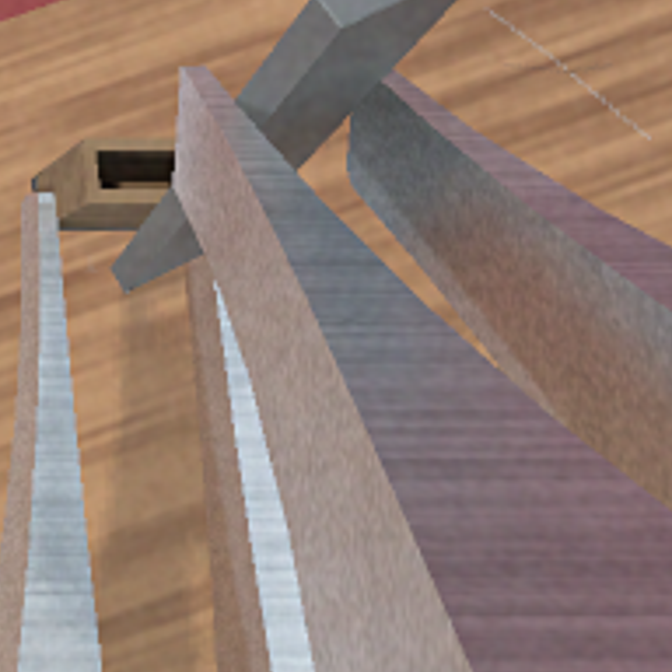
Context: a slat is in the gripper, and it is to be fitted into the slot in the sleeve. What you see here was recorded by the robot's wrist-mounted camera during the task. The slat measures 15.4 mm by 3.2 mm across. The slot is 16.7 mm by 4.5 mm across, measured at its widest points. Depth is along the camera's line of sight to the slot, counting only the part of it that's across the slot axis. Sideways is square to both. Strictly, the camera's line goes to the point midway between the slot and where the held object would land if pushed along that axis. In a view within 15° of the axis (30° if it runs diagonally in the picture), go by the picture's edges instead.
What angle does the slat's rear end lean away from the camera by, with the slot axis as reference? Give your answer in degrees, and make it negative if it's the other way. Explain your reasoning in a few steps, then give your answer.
Tip at (172, 253)
50 mm back along its center line: (321, 76)
If it were straight, that would be at (345, 197)
The difference has a component of 45.0 px farther from the camera
At about 11.07 px/mm, that's 45.0 / 11.07 = 4.1 mm
Its rear end leans asin(4.1 / 50) = 5° that way, so its tip points closer to the camera
Answer: +5
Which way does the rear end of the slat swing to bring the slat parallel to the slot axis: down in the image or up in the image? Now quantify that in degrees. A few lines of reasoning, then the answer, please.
Tip at (172, 253)
50 mm back along its center line: (321, 76)
If it were straight, that would be at (345, 197)
The difference has a component of 122.0 px up in the image
At about 12.78 px/mm, that's 122.0 / 12.78 = 9.5 mm
Its rear end leans asin(9.5 / 50) = 11° that way, so its tip points down in the image
Answer: 11° down
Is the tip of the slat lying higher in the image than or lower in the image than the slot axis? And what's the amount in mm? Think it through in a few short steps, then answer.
Tip at (172, 253), slot at (166, 169)
Gap along the axis ≈ 1.6 mm
Pushed straight in, it lands at (168, 255)
Its miss has a component of 79.0 px down in the image
Scale that way ≈ 9.07 px/mm
Offset = 79.0 / 9.07 = 8.7 mm
Answer: 8.7 mm lower
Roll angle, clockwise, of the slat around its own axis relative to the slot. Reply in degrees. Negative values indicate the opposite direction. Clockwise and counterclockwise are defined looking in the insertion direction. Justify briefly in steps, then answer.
Across its tip, its midline runs from (164, 241) to (180, 266)
Matched to the slot, that would run from (169, 240) to (174, 267)
So it's rolled about 24° counterclockwise
Answer: -24
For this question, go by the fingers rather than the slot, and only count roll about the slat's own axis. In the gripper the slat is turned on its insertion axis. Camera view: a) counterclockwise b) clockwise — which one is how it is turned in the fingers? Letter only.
a
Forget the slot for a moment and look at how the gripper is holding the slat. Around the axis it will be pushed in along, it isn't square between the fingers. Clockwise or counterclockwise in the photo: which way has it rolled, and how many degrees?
counterclockwise, 24 degrees
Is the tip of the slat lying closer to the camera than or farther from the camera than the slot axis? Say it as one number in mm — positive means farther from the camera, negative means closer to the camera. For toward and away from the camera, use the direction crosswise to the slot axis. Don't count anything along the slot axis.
-4.6
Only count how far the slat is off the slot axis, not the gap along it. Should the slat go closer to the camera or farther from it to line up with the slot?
Farther
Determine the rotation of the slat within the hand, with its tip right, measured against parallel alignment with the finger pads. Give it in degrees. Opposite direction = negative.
-1
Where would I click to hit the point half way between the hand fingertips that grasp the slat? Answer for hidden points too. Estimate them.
(273, 119)
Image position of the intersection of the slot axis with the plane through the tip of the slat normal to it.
(170, 167)
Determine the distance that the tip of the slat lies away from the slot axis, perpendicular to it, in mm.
9.8
